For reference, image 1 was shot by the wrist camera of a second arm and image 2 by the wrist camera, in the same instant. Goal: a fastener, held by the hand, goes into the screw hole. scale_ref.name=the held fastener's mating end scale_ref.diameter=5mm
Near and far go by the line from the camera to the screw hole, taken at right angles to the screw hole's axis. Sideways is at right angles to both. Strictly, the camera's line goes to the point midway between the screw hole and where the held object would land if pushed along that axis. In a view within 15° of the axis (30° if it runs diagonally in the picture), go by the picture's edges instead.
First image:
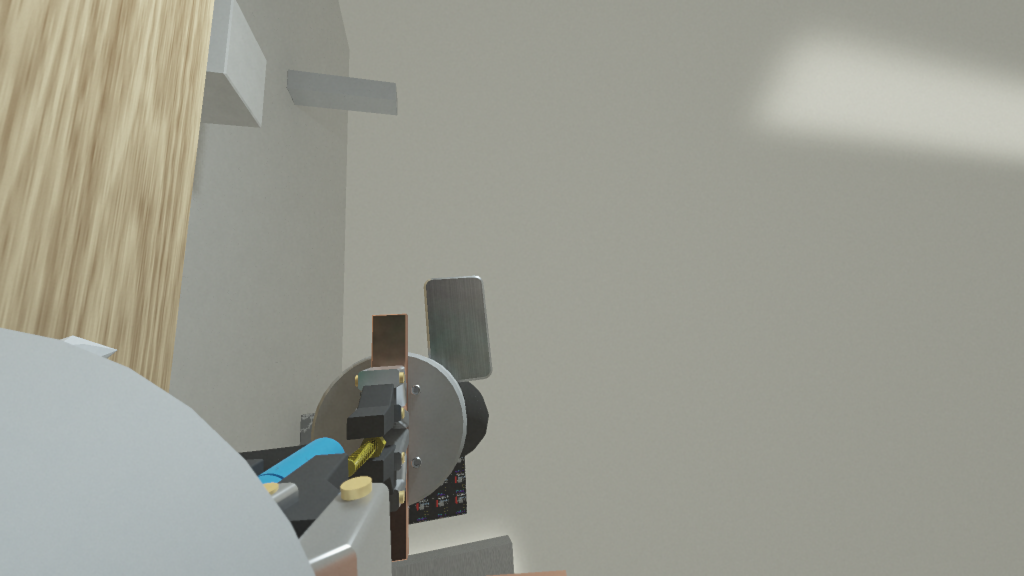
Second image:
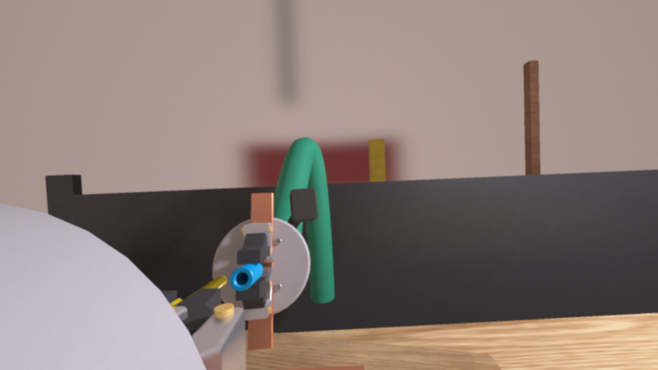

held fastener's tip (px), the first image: [347, 468]
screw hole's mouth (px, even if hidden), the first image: [324, 459]
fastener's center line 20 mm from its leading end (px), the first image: [364, 452]
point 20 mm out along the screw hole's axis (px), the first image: [357, 434]
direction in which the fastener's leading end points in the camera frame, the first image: [0.14, -0.22, -0.96]
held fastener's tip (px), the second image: [221, 280]
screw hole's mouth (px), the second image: [241, 279]
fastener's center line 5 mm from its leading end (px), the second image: [216, 284]
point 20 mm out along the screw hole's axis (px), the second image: [229, 287]
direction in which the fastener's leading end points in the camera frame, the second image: [0.01, 0.08, 1.00]
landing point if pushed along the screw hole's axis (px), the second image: [228, 277]
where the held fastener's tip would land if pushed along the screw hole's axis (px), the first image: [330, 484]
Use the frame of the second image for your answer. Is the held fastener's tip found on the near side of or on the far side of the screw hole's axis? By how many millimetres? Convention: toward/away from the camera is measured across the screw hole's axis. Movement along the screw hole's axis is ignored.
5.0 mm to the far side
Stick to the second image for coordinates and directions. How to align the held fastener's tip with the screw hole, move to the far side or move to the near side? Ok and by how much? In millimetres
5.0 mm to the near side
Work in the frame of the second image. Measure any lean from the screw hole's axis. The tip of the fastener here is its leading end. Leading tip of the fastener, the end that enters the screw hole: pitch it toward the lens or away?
Away
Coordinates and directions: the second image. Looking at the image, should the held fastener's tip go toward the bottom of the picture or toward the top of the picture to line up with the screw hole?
down
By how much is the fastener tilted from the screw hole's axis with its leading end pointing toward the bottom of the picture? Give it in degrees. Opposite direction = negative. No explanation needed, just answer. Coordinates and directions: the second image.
-3.9
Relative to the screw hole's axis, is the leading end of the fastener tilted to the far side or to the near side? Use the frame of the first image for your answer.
near side
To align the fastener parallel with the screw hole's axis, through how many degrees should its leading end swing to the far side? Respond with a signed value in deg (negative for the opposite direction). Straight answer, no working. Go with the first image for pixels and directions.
+11.5
